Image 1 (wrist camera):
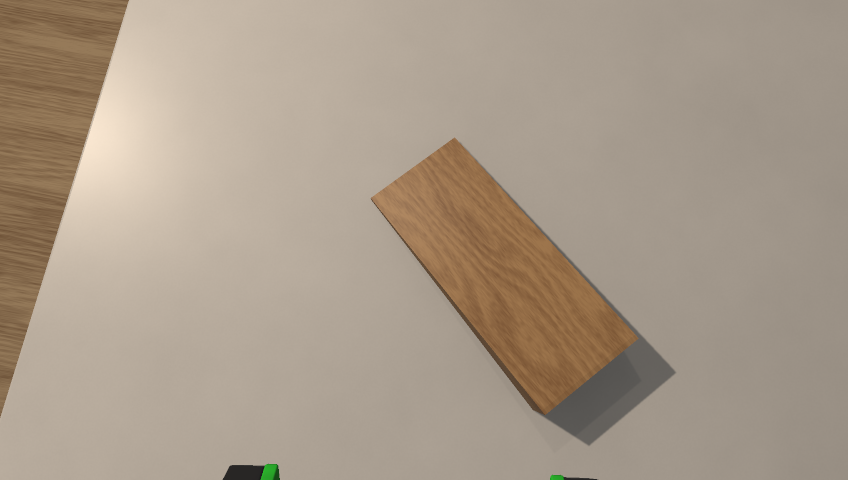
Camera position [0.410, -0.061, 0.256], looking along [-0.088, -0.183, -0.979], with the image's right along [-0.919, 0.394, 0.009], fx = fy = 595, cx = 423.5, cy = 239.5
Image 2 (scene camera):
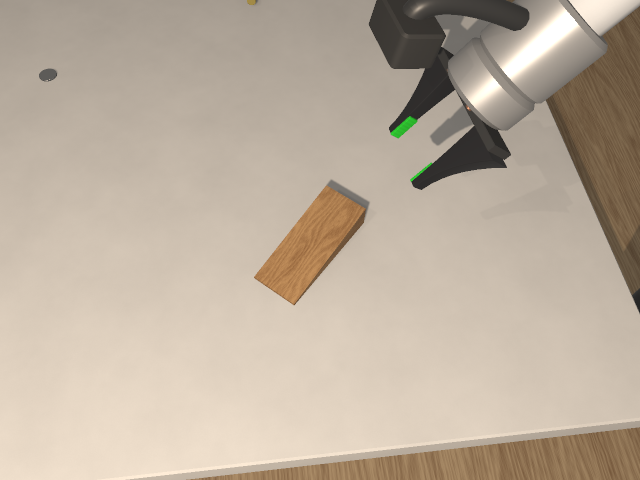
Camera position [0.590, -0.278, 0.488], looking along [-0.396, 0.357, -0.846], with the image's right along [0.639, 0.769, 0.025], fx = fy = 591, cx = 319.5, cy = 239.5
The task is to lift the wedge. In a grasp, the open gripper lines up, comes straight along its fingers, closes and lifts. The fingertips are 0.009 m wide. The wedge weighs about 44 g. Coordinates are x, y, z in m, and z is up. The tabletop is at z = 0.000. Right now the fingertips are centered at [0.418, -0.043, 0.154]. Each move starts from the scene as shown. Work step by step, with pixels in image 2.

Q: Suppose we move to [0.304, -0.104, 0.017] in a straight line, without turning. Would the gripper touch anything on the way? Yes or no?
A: Path of the gripper's tip: [403, 158] to [256, 209]
Height above the table: 0.154 m to 0.017 m
Nothing is in the way.
Answer: No

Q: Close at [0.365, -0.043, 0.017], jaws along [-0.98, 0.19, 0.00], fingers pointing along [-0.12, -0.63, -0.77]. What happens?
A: Open fingertips: [334, 201] and [356, 233]
Their height above the table: 0.017 m
Way in: a finger hits the wedge at [340, 194].
Answer: A finger hits the wedge on the way in.

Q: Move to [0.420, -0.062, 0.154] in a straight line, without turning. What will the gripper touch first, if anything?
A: Path of the gripper's tip: [403, 158] to [387, 172]
Height above the table: 0.154 m to 0.154 m
Nothing is in the way.
Answer: Nothing
